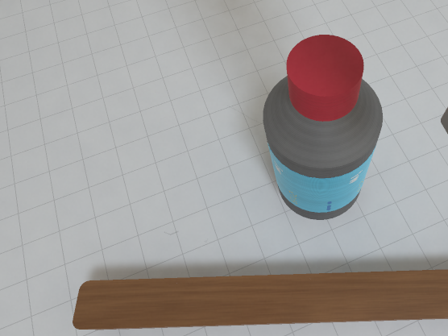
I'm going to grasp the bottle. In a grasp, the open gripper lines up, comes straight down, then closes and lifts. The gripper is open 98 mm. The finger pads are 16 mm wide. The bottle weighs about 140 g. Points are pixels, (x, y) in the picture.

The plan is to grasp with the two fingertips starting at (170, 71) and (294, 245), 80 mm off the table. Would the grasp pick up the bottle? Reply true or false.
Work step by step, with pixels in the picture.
Way in: clear.
Between the pads: nothing. They close 14 mm to the side of it.
Answer: false
